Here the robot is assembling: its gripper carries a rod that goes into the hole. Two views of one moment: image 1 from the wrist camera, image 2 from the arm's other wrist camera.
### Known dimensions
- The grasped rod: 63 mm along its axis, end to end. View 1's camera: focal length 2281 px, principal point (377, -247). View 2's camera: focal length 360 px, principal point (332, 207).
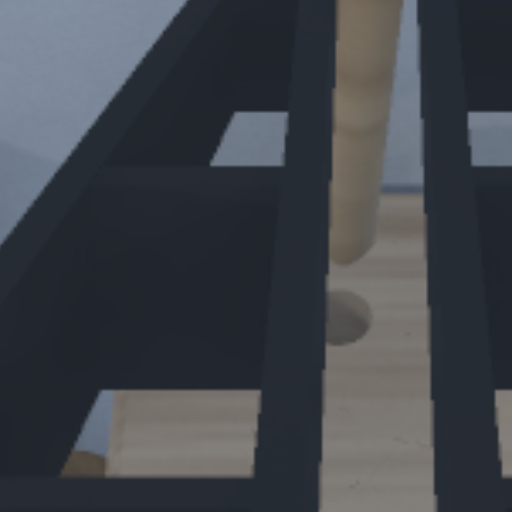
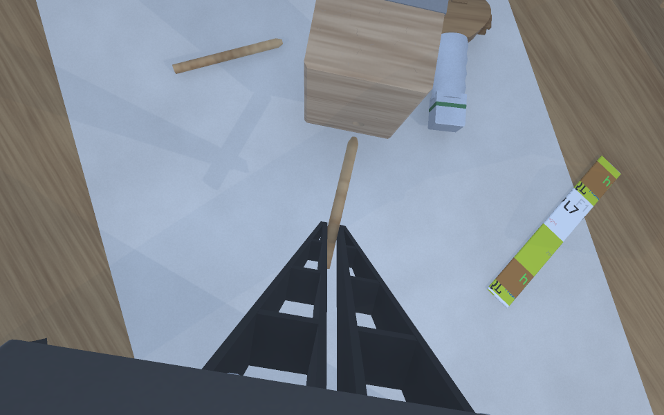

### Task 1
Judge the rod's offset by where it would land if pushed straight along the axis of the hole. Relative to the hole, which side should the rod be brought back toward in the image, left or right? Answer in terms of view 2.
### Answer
Right

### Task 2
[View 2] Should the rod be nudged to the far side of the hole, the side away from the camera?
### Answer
No

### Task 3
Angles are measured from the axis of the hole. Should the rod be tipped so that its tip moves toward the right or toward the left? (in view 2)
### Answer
Its tip should move toward the left.

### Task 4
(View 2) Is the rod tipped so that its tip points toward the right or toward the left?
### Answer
Its tip points toward the right.

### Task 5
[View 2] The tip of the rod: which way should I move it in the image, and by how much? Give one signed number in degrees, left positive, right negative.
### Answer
3°

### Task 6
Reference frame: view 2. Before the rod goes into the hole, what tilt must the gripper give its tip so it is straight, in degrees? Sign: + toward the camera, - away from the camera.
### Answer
+9°
